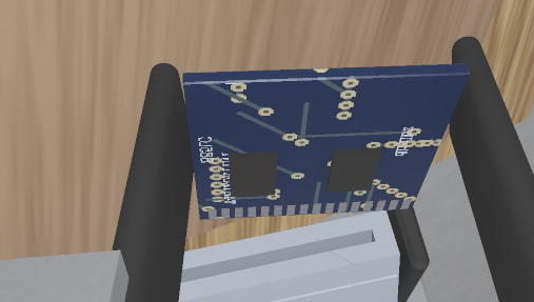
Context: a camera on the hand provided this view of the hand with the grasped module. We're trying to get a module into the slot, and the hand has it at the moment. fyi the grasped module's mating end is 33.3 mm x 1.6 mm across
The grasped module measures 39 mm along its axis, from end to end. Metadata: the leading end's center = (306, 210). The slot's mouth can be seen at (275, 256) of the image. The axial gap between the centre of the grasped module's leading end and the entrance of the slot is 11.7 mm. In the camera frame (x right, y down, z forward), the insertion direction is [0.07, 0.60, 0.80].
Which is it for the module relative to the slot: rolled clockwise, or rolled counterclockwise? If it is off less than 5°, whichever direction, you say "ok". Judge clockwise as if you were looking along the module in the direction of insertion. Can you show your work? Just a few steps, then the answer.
Across its leading end, its midline runs from (199, 215) to (410, 205)
Matched to the slot, that would run from (200, 227) to (408, 193)
So it's rolled about 7° clockwise
Final answer: clockwise

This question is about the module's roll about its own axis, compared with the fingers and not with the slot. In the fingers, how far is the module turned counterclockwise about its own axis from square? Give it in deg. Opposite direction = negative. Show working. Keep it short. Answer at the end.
Across its leading end, its midline runs from (199, 215) to (410, 205)
Square in the fingers, that would run from (199, 213) to (410, 206)
So it's rolled about 1° counterclockwise
Final answer: 1

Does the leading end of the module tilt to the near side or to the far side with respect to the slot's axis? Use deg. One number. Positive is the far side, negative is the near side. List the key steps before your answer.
Leading end at (306, 210)
30 mm back along its center line: (322, 111)
If it were straight, that would be at (291, 85)
The difference has a component of 27.7 px to the near side
At about 6.09 px/mm, that's 27.7 / 6.09 = 4.5 mm
Its back end leans asin(4.5 / 30) = 9° that way, so its leading end points to the far side
Final answer: 9

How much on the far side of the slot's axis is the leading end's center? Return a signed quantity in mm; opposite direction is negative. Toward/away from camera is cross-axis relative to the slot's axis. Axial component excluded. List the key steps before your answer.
Leading end at (306, 210), slot at (275, 256)
Gap along the axis ≈ 11.7 mm
Pushed straight in, it lands at (311, 247)
Its miss has a component of 3.2 px to the far side
Scale that way ≈ 5.22 px/mm
Offset = 3.2 / 5.22 = 0.6 mm
Final answer: 0.6

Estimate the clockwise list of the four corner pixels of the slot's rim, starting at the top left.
(174, 271), (372, 229), (375, 241), (175, 284)

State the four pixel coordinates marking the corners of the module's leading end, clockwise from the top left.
(199, 210), (409, 200), (411, 209), (200, 220)

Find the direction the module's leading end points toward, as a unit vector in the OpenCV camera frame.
[-0.06, 0.49, 0.87]

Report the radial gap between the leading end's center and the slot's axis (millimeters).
6.3 mm
